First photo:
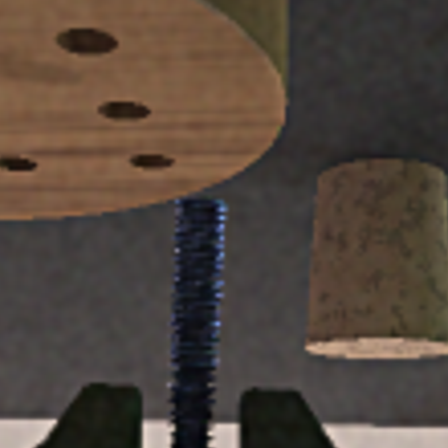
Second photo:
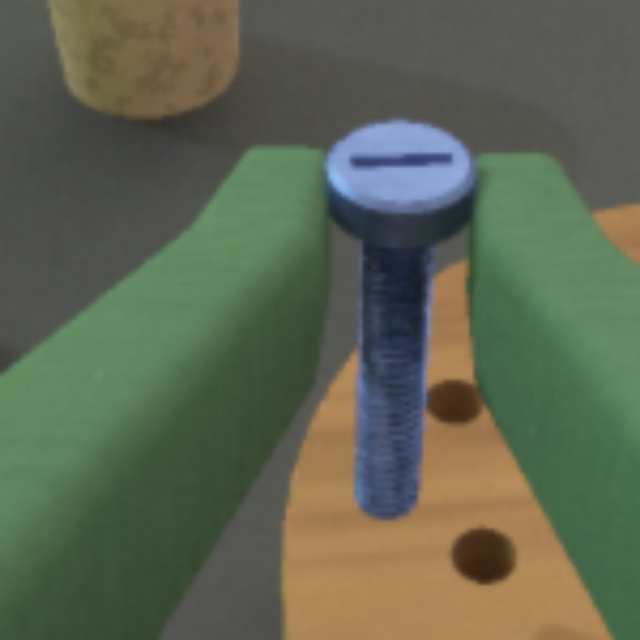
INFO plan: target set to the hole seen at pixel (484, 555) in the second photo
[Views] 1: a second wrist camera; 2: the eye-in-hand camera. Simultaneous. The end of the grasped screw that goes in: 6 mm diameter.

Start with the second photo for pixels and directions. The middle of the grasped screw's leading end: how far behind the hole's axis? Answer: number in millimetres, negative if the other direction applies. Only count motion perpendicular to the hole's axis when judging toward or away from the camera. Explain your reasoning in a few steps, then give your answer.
The second photo: tip at (386, 496), hole at (484, 555)
The first photo: tip at (200, 201), hole at (124, 111)
Let g be the gap along the axis, d the offset away from the second photo's camera, and s the offset to the right in the second photo
s ≈ -9.3 mm
In the second photo it looks 4.1 mm out along the axis: 0.6 g + 0.8 d + 0.04 s = 4.1
In the first photo it looks 9.7 mm out along the axis: 0.94 g + 0.35 d + 0.01 s = 9.7
Solving: g = 11.6 mm, d = -3.1 mm
Answer: -3.1

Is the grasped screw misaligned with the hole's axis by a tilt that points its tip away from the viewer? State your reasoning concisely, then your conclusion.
If it were straight, the grasped screw would be seen about 39° from end-on
It's seen about 41° from end-on
Its rear end leans 41 - 39 = 2° away from the viewer, so its tip points toward the viewer
Answer: no

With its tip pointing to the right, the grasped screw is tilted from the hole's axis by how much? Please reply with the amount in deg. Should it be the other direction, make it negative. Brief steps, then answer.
Tip at (386, 496)
30 mm back along its center line: (398, 236)
If it were straight, that would be at (392, 247)
The difference has a component of 4.8 px to the right
At about 12.75 px/mm, that's 4.8 / 12.75 = 0.4 mm
Its rear end leans asin(0.4 / 30) = 1° that way, so its tip points to the left
Answer: -1
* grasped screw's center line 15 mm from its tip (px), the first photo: (195, 330)
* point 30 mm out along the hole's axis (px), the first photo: (114, 359)
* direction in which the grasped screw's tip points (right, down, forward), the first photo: [0.04, -0.99, 0.09]
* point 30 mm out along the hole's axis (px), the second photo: (503, 333)
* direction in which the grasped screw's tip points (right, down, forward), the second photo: [-0.03, 0.84, 0.55]
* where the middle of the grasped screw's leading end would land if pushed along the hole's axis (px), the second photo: (384, 575)
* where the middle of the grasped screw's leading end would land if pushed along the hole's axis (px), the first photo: (203, 105)

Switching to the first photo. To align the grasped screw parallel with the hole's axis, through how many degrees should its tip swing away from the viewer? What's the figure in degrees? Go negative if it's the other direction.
3

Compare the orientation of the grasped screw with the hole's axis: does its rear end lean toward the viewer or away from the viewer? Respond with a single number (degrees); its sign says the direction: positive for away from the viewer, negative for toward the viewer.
3
